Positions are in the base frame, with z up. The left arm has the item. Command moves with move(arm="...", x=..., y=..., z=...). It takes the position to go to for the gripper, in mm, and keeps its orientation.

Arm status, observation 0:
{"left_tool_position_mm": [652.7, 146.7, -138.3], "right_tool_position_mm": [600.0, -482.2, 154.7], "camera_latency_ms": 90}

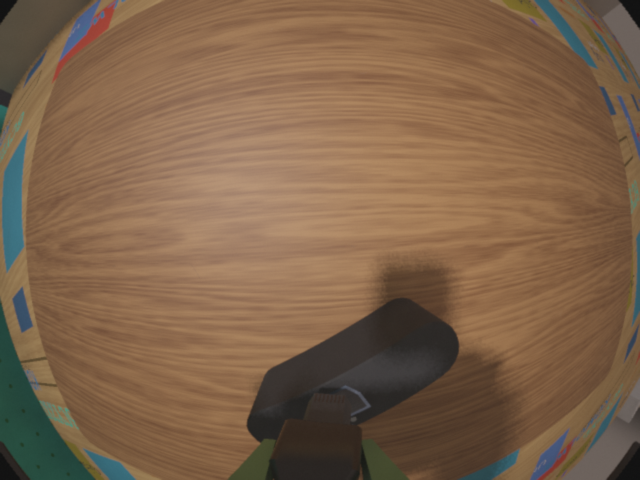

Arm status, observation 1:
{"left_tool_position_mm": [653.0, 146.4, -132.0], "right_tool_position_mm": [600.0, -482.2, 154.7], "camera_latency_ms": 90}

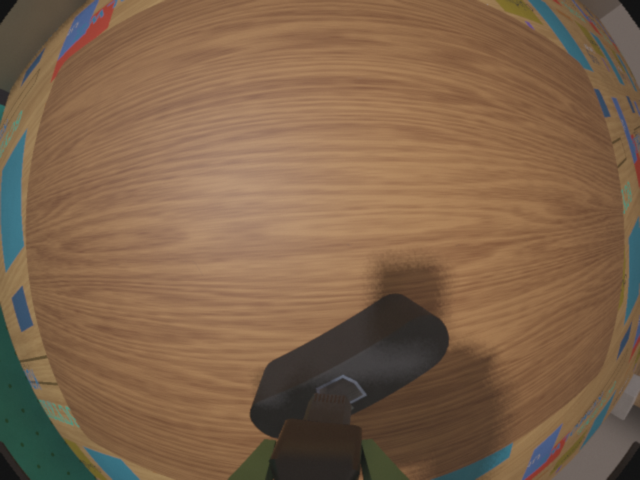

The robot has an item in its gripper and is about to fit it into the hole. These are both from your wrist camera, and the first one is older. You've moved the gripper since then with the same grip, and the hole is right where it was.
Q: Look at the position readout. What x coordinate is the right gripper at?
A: 600.0 mm

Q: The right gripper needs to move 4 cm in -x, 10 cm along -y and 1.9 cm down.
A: move(arm="right", x=560.0, y=-582.2, z=135.7)
